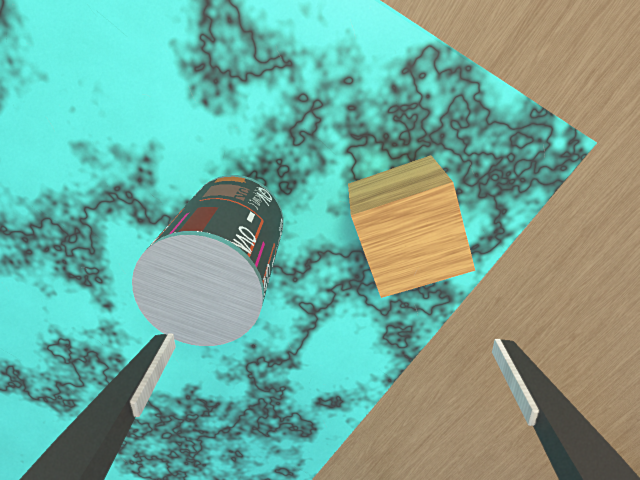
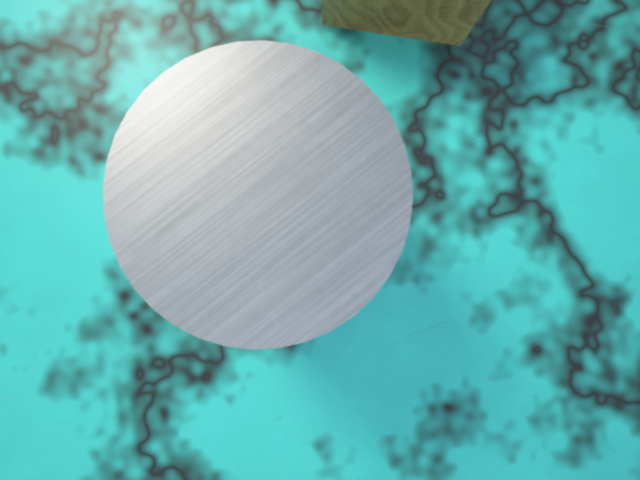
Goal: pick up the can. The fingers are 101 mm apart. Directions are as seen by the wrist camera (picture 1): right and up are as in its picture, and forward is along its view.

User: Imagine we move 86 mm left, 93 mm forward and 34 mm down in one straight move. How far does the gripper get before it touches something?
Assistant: All the way

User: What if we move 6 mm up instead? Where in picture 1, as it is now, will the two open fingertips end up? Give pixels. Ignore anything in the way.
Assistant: (174, 322) and (492, 327)
